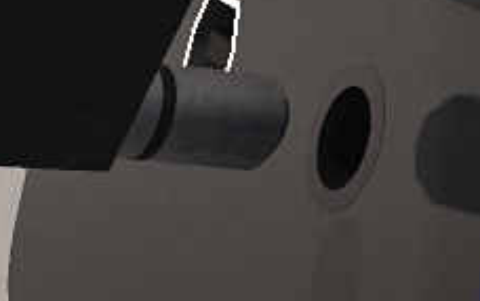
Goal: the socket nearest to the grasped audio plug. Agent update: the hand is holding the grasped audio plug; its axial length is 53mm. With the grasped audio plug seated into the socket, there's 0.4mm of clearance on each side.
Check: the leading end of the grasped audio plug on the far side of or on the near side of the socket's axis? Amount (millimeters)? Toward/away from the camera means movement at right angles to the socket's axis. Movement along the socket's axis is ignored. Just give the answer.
Near side, 0.5 mm
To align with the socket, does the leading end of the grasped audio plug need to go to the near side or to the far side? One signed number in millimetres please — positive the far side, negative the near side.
0.5
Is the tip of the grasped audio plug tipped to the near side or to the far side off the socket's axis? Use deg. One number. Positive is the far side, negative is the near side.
8.0
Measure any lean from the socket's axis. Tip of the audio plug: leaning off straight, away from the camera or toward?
Away
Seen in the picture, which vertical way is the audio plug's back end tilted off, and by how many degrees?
Up, 2.2°
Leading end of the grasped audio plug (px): [268, 124]
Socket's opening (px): [343, 138]
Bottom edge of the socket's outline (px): [332, 190]
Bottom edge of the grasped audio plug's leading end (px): [261, 157]
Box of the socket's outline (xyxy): [317, 86, 371, 190]
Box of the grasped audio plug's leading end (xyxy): [249, 90, 289, 157]
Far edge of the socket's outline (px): [319, 137]
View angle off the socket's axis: 63.1°
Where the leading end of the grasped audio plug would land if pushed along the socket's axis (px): [349, 128]
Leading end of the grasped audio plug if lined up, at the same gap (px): [263, 134]
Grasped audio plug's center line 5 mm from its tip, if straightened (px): [198, 120]
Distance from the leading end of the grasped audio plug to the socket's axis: 0.9 mm
